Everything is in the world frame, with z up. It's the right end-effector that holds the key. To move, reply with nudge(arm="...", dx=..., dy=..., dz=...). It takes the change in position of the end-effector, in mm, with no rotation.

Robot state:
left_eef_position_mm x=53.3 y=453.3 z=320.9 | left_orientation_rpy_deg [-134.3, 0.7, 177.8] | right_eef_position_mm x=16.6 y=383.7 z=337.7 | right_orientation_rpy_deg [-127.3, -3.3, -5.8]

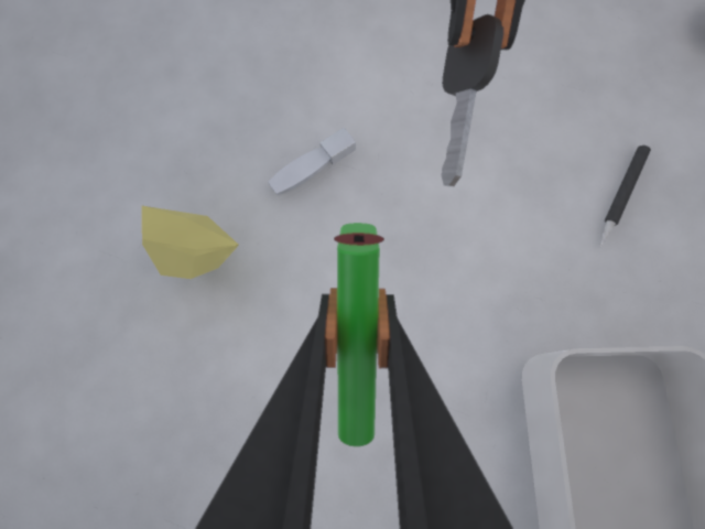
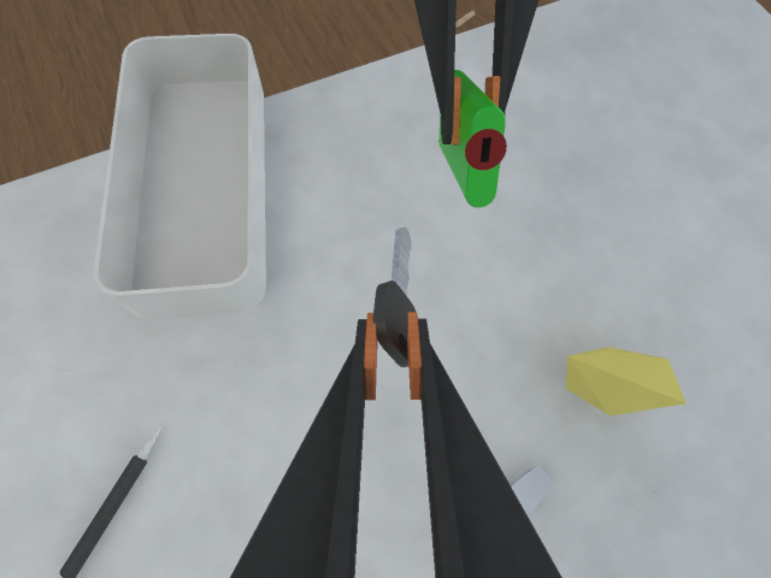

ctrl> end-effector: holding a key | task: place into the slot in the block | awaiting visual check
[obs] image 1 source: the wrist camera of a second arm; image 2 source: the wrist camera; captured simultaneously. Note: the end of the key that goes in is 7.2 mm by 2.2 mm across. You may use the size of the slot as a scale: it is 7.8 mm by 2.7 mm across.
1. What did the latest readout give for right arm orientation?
[-127.3, -3.3, -5.8]
